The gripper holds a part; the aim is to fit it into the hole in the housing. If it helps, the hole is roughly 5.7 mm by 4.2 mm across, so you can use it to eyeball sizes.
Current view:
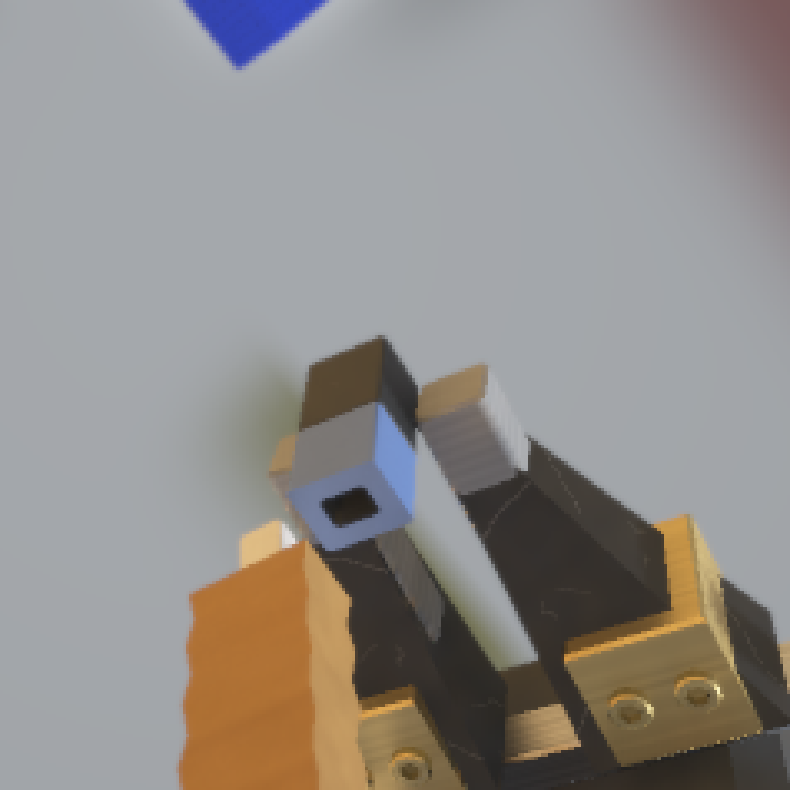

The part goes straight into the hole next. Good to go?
Not yet. Swing the part's back end 7° to the left and 5° away from the viewer, pivoting on its tip. Shift the part 8.2 mm to the right and 6.0 mm toward the viewer. Then guide it straight in.
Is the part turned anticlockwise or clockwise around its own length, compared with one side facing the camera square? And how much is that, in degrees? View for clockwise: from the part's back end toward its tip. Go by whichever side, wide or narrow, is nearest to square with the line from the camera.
anticlockwise, 30°
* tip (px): [268, 539]
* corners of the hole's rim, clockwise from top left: [317, 502], [363, 484], [383, 512], [336, 529]
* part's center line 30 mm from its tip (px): [272, 754]
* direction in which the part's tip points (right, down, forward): [0.02, -0.43, 0.90]
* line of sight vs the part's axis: 38°
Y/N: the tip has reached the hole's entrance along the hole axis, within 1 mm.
yes
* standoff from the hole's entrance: 0.5 mm
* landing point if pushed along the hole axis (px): [269, 536]
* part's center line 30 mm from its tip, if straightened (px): [227, 769]
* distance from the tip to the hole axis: 10.1 mm
